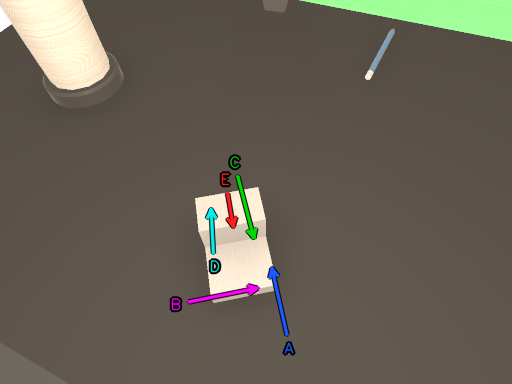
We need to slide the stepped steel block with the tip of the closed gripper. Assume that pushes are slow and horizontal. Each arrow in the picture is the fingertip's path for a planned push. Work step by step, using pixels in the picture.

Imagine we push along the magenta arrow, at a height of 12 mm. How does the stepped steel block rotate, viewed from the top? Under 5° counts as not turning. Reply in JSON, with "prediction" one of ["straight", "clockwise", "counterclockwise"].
Center of mass: [234, 236]
Path: [189, 301] to [257, 288]
Looking along the push, its line passes 44 mm right of the center of mass.
Pushing on the right turns it counterclockwise.
Answer: {"prediction": "counterclockwise"}
